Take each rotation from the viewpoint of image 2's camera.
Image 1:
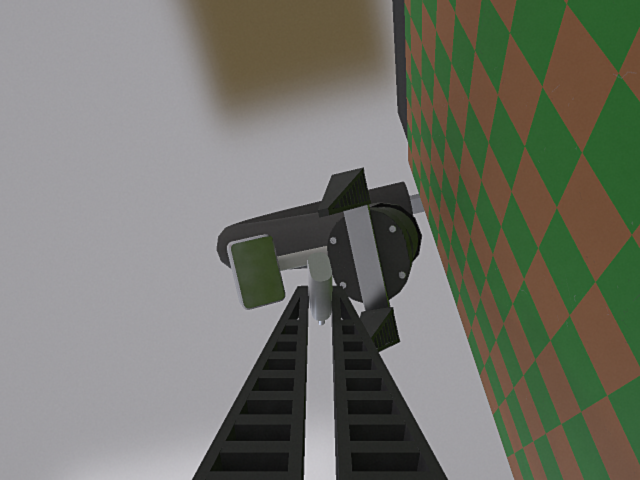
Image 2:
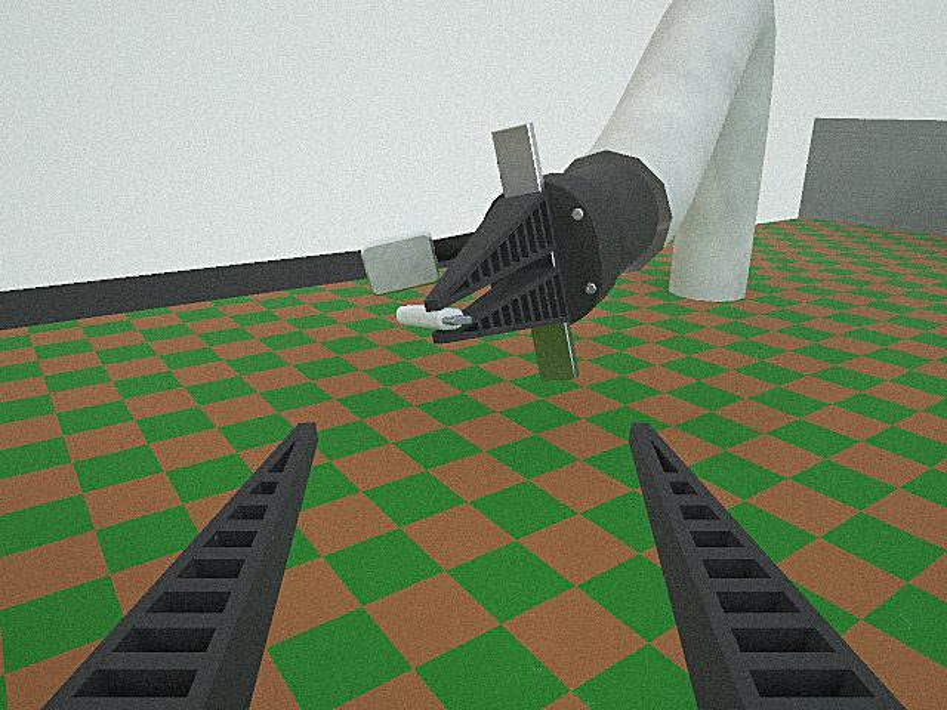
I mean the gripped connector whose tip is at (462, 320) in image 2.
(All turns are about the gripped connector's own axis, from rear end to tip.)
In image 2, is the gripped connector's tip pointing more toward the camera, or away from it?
Toward
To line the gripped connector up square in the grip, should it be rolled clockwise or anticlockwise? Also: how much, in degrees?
11° anticlockwise
